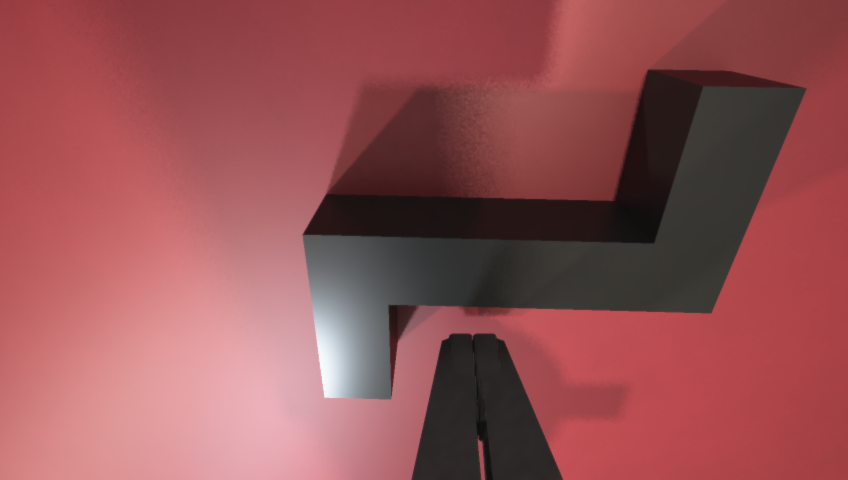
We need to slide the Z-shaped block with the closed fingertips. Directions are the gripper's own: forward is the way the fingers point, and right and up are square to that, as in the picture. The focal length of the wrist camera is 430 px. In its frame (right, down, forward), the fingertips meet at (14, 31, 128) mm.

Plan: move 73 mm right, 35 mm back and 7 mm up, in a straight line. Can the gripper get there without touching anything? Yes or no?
Yes

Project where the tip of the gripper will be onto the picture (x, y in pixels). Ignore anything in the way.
(816, 452)

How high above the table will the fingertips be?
44 mm

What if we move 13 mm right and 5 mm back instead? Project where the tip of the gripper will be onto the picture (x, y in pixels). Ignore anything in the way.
(519, 358)
